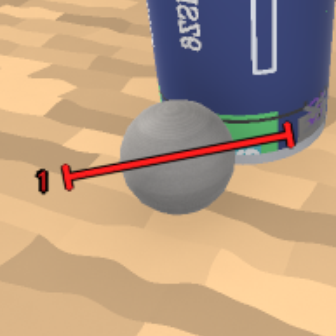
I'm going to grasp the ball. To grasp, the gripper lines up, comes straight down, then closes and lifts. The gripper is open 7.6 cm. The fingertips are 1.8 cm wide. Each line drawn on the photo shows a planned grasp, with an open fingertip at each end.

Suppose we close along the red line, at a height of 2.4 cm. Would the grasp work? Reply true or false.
true
